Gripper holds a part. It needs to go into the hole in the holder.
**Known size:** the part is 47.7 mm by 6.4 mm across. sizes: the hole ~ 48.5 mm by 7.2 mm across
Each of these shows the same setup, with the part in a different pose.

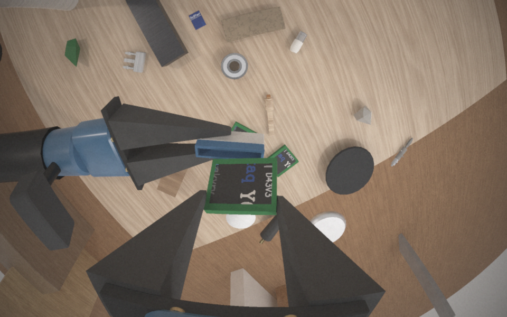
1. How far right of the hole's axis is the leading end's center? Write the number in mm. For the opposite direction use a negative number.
12.2
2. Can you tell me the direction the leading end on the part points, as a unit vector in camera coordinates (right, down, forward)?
[0.06, -0.81, 0.58]

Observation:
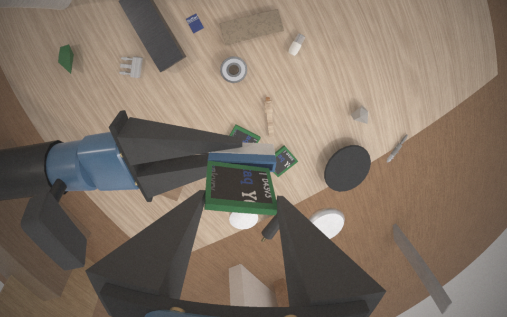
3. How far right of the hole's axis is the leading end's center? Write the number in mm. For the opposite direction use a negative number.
-2.8
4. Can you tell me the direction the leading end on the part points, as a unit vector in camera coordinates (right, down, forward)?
[-0.10, -0.63, 0.77]

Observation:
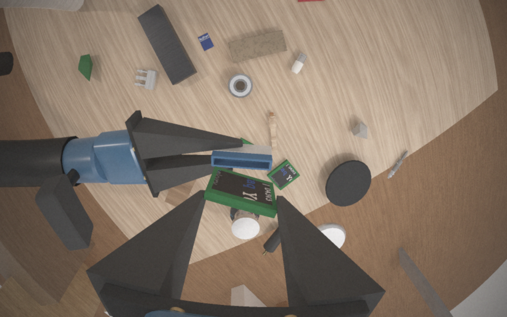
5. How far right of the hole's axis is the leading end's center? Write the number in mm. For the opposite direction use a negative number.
2.3
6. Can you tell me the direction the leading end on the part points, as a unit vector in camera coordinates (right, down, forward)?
[0.00, -0.34, 0.94]

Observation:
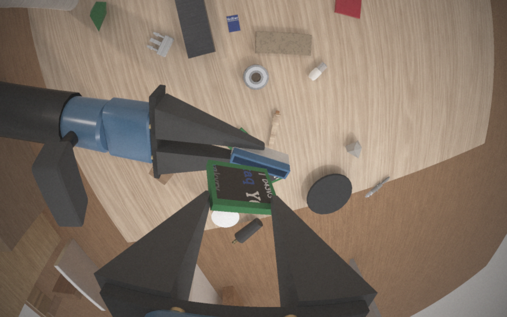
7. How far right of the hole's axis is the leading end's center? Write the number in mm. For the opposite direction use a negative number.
-18.5
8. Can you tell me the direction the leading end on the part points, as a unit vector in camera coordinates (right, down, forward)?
[-0.21, -0.64, 0.74]

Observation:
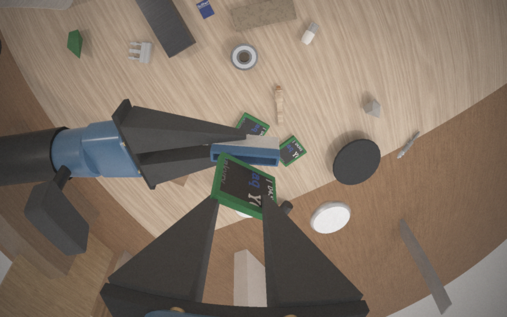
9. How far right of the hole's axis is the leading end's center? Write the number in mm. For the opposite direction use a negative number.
2.7
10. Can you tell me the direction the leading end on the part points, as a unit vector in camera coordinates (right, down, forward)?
[0.02, -0.64, 0.77]

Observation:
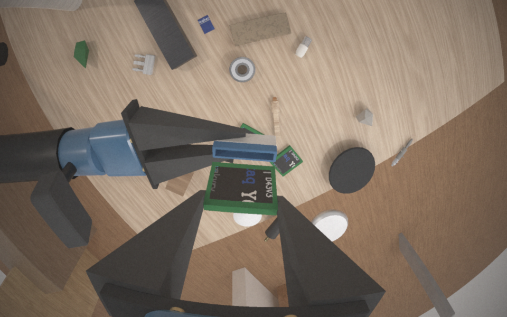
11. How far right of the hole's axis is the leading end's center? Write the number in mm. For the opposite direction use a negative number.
0.0
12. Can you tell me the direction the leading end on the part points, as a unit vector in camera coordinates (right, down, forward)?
[0.02, -0.64, 0.77]

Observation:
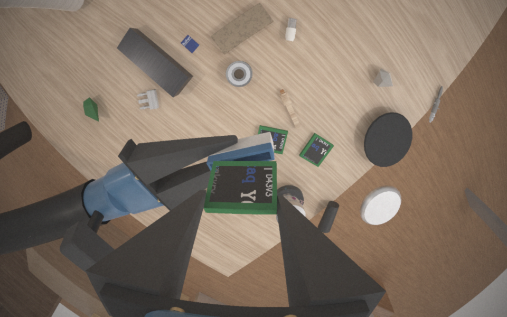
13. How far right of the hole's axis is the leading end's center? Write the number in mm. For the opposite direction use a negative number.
3.9
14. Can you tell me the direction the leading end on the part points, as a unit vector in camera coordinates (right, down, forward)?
[0.05, -0.73, 0.68]

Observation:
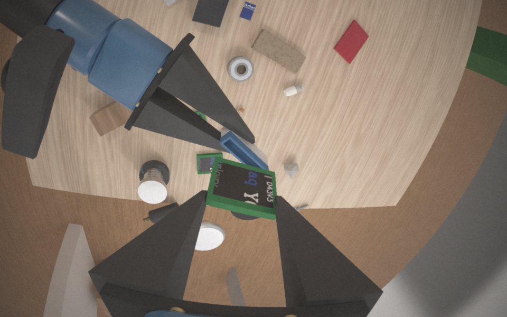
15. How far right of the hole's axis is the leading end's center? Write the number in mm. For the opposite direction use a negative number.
-1.1
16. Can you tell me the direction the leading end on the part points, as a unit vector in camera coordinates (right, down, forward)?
[0.02, -0.64, 0.77]
